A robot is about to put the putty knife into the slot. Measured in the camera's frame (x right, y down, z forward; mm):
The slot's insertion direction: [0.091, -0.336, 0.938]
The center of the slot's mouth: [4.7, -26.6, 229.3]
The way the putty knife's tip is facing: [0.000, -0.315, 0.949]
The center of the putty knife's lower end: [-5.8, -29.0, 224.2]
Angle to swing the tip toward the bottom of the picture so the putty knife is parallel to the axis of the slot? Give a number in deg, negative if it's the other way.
-1
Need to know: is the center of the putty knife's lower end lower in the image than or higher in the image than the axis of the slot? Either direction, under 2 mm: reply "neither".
higher
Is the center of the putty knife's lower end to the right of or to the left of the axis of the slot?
left
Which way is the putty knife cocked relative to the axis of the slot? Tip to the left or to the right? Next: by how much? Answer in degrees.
left, 5°
